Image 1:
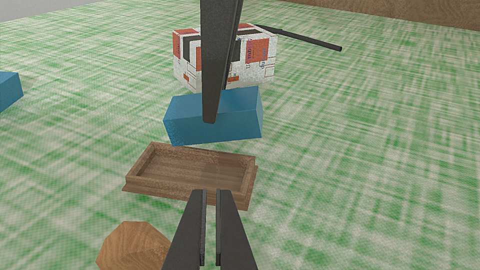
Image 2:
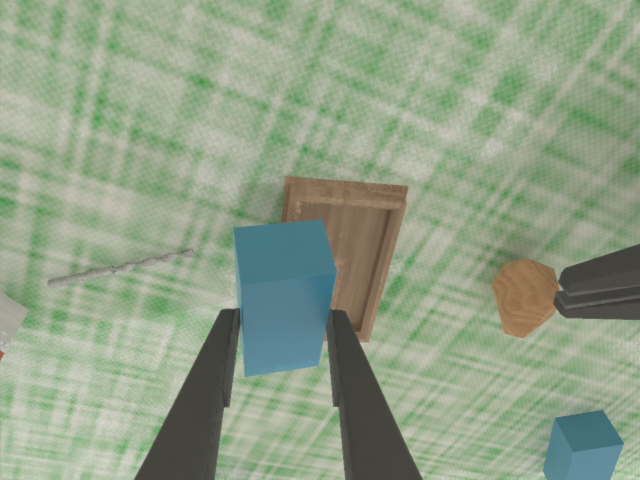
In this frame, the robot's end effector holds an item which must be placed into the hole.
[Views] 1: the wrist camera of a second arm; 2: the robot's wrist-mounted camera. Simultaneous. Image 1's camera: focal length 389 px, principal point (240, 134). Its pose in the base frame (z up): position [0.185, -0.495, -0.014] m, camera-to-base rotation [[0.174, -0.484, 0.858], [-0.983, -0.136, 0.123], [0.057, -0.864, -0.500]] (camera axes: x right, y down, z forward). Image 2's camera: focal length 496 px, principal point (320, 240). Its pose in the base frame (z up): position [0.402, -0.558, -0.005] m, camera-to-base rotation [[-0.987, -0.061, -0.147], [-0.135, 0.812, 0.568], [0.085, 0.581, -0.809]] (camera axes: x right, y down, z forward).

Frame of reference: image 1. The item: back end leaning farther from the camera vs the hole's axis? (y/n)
no
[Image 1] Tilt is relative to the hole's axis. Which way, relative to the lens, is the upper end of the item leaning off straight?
Toward the lens
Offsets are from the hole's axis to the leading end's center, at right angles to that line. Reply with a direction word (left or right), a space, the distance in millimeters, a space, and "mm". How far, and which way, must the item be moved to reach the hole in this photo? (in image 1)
left 14.7 mm
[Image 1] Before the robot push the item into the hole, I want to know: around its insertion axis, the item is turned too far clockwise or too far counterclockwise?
Too far counterclockwise
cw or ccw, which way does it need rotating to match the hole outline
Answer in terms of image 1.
cw
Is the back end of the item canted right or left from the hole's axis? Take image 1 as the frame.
left
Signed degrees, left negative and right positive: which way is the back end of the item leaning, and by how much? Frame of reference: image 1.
-15°
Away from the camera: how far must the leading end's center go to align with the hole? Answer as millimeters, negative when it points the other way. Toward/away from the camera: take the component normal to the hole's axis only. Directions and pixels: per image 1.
-20.0
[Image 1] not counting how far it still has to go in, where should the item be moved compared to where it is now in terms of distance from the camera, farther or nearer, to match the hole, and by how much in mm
nearer, 20.0 mm
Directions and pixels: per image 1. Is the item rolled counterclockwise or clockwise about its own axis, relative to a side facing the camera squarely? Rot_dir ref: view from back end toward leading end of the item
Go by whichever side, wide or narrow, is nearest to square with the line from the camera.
clockwise
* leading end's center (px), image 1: (219, 129)
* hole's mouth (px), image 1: (194, 165)
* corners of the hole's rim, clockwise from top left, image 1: (155, 145), (248, 158), (239, 189), (134, 173)
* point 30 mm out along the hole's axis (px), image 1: (193, 120)
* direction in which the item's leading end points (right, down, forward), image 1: [0.19, 0.78, 0.59]
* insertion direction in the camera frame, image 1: [-0.06, 0.86, 0.50]
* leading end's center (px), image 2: (275, 278)
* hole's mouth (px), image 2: (334, 277)
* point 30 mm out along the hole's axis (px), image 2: (344, 337)
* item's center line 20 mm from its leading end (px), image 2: (285, 330)
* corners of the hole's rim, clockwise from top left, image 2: (302, 206), (393, 212), (361, 335), (285, 333)
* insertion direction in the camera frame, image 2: [-0.08, -0.58, 0.81]
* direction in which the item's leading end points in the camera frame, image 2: [-0.21, -0.75, 0.63]
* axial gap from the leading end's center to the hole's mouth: 13.6 mm
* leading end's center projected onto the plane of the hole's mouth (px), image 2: (275, 253)
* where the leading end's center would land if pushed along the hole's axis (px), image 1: (218, 148)
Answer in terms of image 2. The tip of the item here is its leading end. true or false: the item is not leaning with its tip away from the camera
true
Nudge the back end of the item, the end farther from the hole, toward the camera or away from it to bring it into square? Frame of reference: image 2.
Toward the camera
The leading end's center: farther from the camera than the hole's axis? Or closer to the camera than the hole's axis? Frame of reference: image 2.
closer
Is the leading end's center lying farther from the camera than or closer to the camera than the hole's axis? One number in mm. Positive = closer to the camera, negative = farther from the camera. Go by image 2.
13.8
